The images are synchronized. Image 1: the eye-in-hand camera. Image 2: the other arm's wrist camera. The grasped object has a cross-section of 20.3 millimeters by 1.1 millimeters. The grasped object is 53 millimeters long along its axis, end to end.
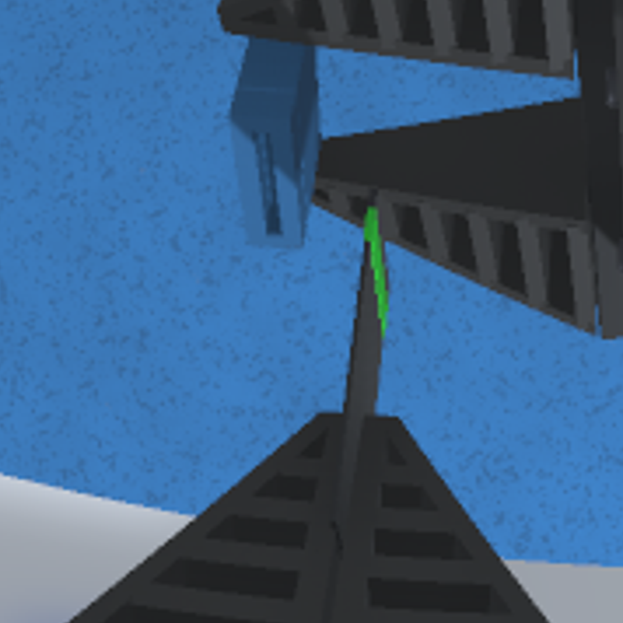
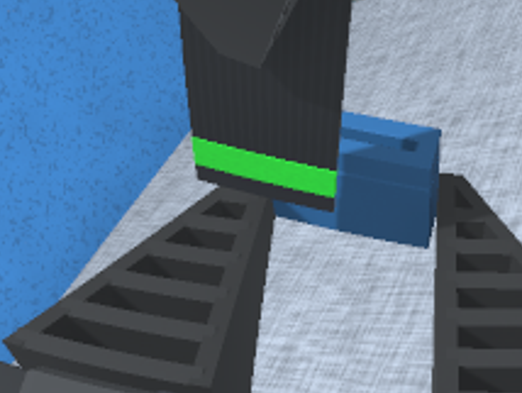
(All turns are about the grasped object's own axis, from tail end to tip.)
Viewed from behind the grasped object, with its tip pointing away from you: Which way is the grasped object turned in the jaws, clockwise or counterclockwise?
counterclockwise
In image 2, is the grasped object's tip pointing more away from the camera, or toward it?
away
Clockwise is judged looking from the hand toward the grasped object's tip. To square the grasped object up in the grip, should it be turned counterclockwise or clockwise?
clockwise
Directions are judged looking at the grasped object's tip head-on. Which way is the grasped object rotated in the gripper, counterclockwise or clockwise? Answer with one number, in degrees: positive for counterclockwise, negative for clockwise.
-4
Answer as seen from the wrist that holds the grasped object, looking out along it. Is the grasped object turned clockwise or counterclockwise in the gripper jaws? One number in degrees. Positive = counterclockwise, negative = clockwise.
4
